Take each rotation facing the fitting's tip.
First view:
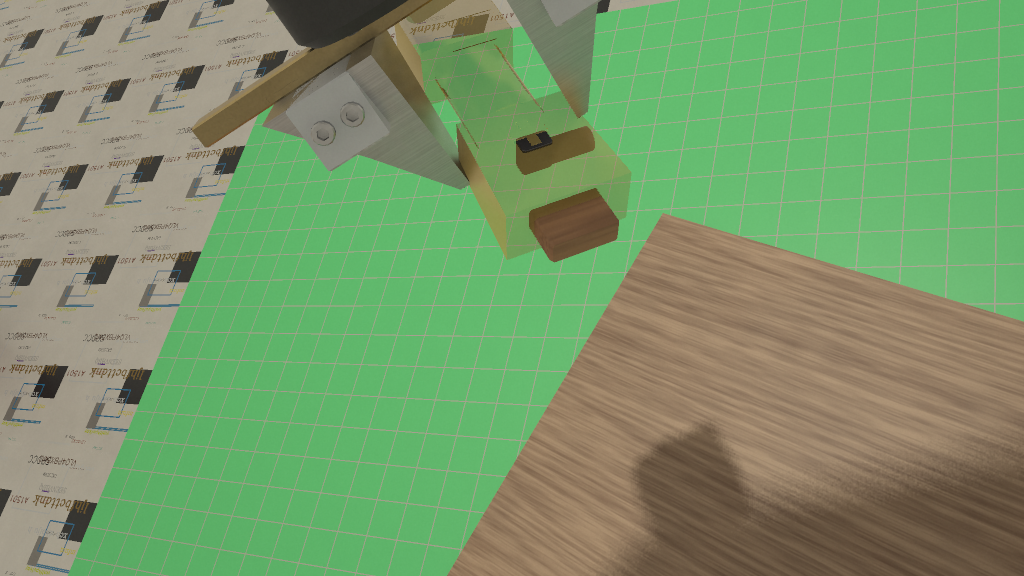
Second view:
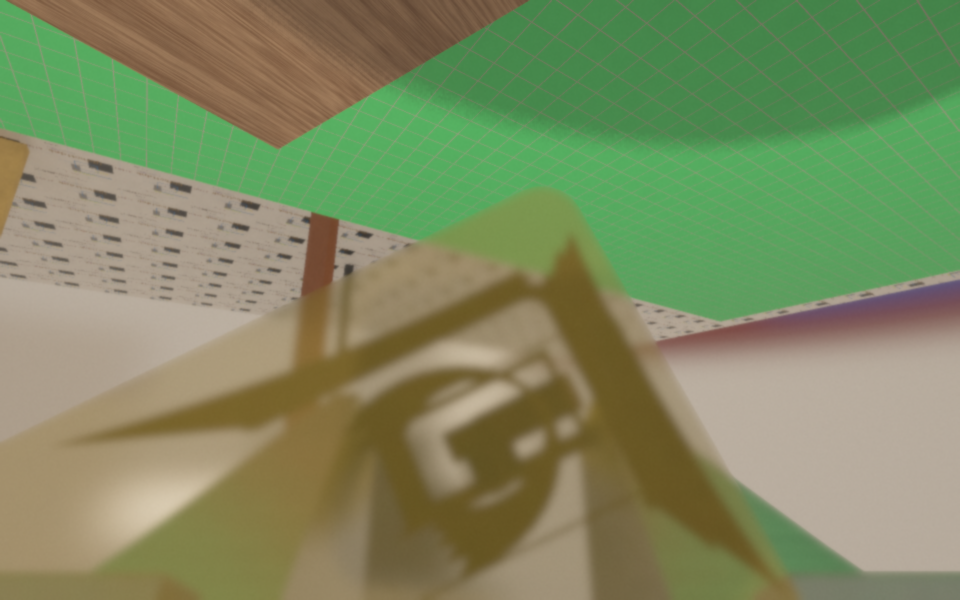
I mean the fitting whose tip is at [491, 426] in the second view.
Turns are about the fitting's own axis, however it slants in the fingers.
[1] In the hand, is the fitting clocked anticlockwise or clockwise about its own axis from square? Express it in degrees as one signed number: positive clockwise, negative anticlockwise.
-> 25

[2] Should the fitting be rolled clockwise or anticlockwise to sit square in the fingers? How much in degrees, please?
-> anticlockwise, 25°
